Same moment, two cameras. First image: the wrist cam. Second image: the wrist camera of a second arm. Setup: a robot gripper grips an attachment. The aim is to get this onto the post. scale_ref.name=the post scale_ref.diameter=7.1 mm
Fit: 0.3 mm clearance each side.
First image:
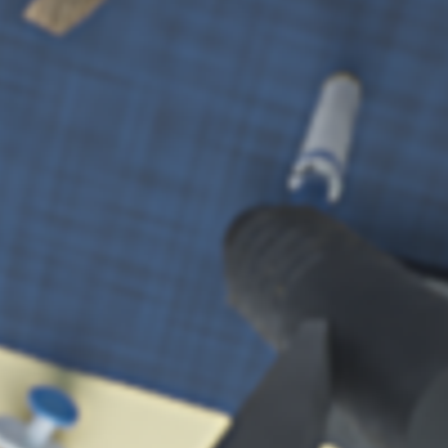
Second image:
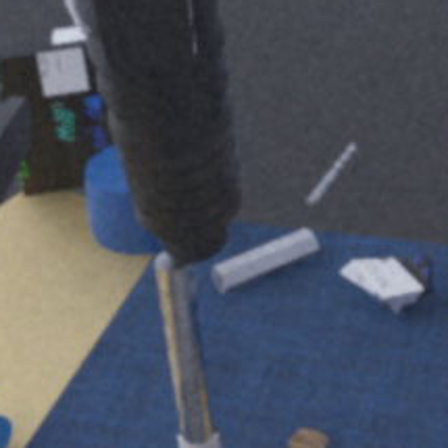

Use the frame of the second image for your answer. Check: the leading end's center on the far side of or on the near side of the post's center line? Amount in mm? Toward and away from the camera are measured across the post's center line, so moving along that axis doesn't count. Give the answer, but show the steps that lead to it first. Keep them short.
The second image: leading end at [194, 232], post at [173, 260]
The first image: leading end at [261, 245], post at [292, 263]
Let g be the gap along the axis, d the offset away from the second image's camera, and s the offset to the right in the second image
s ≈ 4.7 mm
In the second image it looks 4.6 mm out along the axis: 0.82 g + 0.57 d - 0.01 s = 4.6
In the first image it looks -5.5 mm across the axis (right is positive): -0.9 d - 0.43 s = -5.5
Solving: g = 3.0 mm, d = 3.9 mm
So: 3.9 mm to the far side
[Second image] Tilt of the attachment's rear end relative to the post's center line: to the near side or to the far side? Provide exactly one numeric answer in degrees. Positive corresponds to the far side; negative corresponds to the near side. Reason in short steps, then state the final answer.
If it were straight, the attachment would be seen about 57° from end-on
It's seen about 32° from end-on
Its rear end leans 57 - 32 = 25° to the near side, so its leading end points to the far side
So: -25
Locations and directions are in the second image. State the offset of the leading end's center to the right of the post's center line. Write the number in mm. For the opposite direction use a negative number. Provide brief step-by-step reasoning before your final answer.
Leading end at [194, 232], post at [173, 260]
Gap along the axis ≈ 2.9 mm
Pushed straight on, it lands at [195, 245]
Its miss has a component of 24.4 px right
Scale that way ≈ 5.13 px/mm
Offset = 24.4 / 5.13 = 4.8 mm
So: 4.8
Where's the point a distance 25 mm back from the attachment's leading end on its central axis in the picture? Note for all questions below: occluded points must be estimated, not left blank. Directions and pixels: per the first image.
[316, 291]
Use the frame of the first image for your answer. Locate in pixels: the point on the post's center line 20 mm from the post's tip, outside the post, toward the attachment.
[279, 307]
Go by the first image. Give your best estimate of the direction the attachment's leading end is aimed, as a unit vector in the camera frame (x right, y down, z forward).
[-0.42, -0.34, 0.84]
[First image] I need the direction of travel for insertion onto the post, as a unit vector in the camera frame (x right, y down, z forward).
[0.00, -0.39, 0.92]
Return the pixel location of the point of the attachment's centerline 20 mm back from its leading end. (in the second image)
[182, 174]
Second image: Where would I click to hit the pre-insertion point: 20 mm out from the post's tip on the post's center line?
[160, 170]
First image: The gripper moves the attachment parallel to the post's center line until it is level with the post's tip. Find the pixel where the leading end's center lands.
[263, 239]
